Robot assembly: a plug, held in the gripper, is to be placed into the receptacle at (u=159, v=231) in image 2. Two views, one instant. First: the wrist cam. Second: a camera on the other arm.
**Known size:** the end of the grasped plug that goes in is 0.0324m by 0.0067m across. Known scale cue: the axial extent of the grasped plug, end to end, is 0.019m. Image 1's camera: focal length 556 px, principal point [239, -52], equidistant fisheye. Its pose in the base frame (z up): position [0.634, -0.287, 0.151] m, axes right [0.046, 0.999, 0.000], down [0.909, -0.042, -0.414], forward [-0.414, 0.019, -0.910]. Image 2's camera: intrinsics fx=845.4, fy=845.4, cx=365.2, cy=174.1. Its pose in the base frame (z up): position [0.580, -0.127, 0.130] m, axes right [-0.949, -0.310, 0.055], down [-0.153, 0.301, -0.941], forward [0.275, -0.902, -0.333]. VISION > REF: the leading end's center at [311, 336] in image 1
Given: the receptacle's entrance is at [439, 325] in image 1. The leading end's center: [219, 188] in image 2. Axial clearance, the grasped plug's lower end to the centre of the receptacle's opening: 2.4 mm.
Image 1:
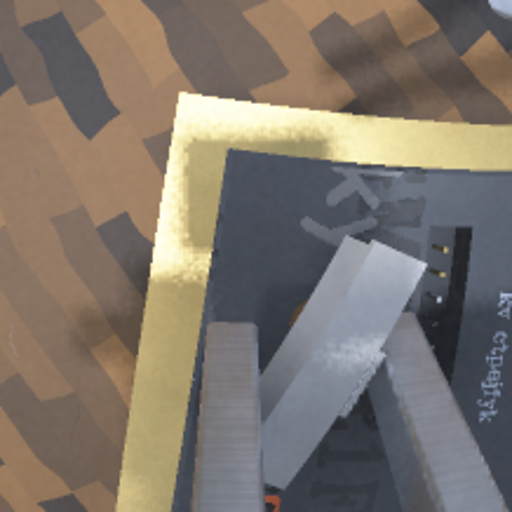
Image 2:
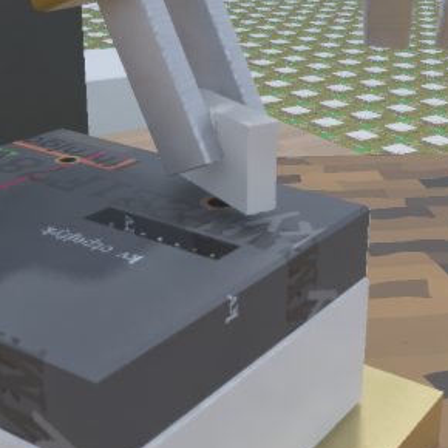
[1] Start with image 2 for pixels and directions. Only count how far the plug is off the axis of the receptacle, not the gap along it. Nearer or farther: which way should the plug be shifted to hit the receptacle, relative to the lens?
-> Nearer

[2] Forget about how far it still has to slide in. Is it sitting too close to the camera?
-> No

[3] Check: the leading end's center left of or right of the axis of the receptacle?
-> right

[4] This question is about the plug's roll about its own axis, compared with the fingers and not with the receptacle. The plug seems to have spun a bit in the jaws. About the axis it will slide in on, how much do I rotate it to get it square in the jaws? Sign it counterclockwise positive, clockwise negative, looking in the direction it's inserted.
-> 29.7°

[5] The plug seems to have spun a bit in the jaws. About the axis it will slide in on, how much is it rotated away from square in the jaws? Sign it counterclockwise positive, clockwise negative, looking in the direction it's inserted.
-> -29.7°

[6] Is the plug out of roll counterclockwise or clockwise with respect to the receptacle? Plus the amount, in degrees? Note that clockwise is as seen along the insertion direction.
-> clockwise, 21.7°
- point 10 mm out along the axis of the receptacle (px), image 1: [462, 340]
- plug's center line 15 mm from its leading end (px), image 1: [326, 365]
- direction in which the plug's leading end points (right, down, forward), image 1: [0.00, 0.41, 0.91]
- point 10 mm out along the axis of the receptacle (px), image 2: [158, 182]
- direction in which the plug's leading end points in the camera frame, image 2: [-0.05, 0.94, 0.33]
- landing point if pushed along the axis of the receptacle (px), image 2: [219, 198]
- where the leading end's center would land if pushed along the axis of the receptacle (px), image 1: [309, 332]
